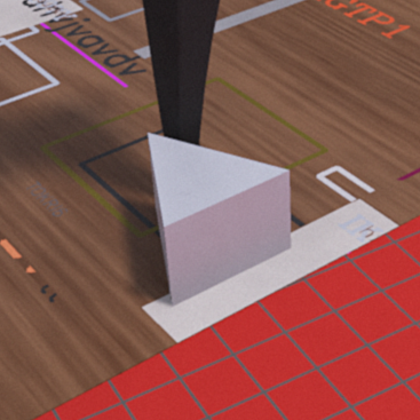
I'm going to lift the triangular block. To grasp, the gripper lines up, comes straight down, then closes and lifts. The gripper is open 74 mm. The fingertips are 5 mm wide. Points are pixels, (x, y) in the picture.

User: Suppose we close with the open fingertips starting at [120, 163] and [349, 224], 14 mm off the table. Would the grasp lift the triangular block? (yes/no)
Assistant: yes
